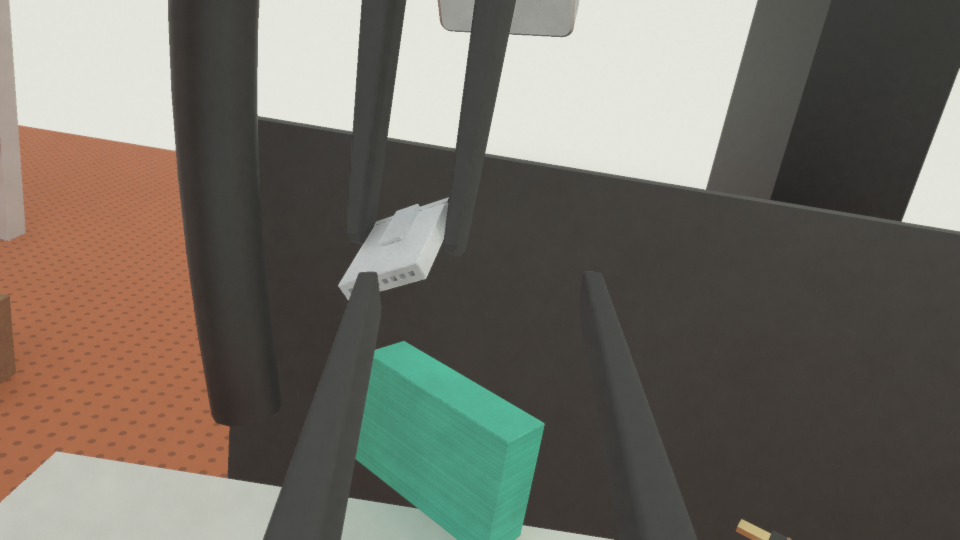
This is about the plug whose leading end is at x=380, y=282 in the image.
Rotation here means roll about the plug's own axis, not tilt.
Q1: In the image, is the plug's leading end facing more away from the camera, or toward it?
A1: toward
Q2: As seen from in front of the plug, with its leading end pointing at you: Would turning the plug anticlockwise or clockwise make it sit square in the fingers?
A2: clockwise
